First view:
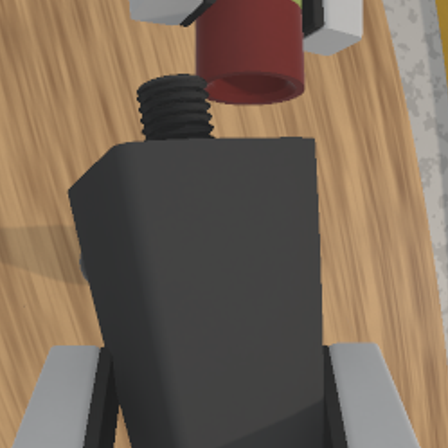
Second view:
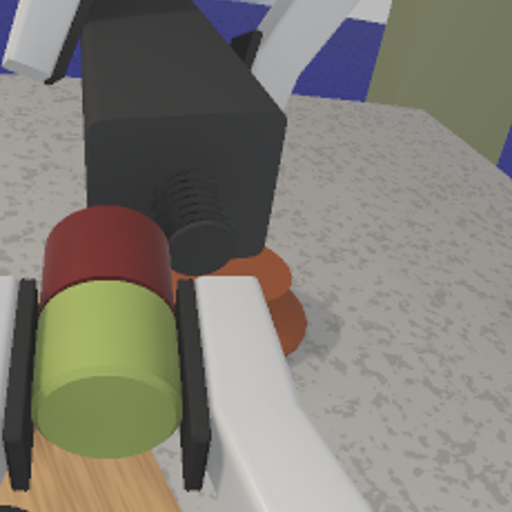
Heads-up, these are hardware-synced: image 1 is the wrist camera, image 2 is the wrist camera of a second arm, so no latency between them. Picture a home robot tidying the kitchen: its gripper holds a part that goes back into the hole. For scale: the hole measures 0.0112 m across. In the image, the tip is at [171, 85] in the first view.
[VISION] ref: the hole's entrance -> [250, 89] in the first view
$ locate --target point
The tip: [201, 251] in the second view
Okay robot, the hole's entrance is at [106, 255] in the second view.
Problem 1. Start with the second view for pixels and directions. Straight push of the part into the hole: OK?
Not yet. Tilt the part's tail end 7° right and 3° to the far side, pivoting on its tip. Move the part 12.2 mm left and 1.3 mm to the near side. Then guide it straight in.
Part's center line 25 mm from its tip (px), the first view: [197, 263]
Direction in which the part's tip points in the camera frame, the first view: [-0.14, -0.98, -0.10]
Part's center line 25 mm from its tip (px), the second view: [166, 139]
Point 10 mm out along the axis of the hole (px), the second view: [106, 207]
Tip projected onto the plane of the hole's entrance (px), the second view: [202, 256]
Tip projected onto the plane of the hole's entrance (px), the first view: [171, 78]
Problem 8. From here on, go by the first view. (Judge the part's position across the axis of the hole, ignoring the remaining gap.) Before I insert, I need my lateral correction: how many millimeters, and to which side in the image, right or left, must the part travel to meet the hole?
11.1 mm, right
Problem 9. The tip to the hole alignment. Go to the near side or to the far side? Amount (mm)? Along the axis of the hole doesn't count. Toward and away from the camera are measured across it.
5.1 mm to the far side
